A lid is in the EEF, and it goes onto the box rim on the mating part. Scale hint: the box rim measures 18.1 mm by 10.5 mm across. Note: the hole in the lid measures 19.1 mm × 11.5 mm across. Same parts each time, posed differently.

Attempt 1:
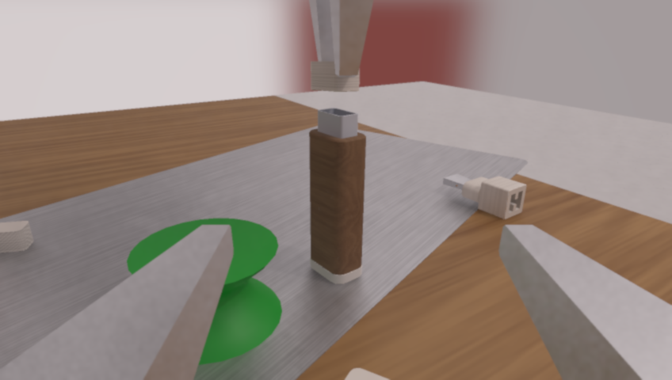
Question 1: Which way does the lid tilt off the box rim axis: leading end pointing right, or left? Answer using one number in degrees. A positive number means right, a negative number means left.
0

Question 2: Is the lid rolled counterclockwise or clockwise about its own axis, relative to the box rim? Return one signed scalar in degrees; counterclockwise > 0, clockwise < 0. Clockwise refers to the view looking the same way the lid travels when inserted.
1

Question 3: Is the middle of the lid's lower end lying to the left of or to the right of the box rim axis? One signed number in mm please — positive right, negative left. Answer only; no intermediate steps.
-1.4

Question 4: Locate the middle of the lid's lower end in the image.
(334, 90)

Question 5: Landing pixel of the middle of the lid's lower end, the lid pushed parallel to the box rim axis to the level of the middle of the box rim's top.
(334, 111)

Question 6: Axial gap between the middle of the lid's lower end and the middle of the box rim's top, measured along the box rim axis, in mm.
9.5 mm

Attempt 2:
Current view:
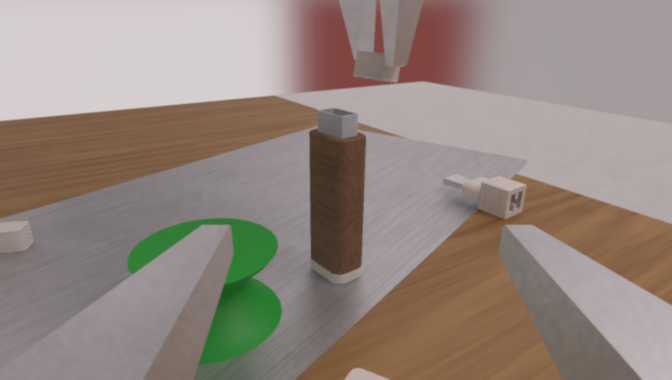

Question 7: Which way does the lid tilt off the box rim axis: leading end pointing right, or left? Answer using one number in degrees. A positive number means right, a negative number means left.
-7

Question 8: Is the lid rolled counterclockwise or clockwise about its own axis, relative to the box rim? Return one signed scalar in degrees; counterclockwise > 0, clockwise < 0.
0

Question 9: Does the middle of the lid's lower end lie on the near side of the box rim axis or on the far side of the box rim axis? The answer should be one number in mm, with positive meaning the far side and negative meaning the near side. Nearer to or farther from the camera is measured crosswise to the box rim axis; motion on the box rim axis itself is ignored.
25.6

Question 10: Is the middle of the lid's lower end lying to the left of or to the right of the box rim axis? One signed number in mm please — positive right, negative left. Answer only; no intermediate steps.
17.3

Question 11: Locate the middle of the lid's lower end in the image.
(375, 79)

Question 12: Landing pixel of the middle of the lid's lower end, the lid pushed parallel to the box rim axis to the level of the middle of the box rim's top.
(374, 102)

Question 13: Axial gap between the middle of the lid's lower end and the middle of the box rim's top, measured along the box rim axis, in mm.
11.3 mm

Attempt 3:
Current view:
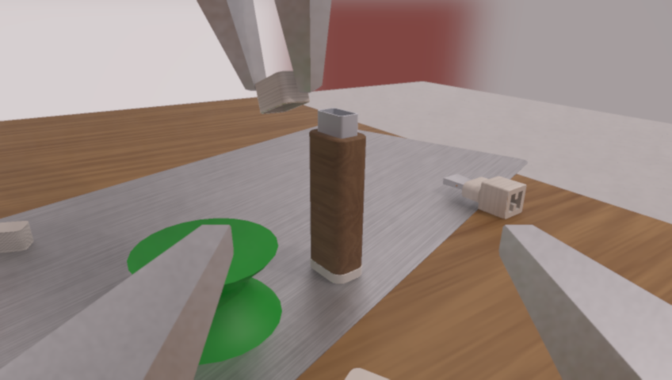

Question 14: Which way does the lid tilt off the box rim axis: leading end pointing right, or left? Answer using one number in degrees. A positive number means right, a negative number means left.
10

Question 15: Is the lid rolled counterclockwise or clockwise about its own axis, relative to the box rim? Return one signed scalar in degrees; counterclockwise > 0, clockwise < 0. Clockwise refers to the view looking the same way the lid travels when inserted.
3

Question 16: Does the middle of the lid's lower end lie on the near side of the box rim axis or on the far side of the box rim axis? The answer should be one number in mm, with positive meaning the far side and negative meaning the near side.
-15.9

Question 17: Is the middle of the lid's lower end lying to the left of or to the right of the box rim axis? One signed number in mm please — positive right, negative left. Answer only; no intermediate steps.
-22.7

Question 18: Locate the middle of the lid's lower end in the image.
(284, 107)

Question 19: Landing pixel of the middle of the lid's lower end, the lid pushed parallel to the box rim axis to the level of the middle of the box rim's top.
(285, 119)

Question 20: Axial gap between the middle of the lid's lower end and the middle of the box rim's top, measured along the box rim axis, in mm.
4.9 mm
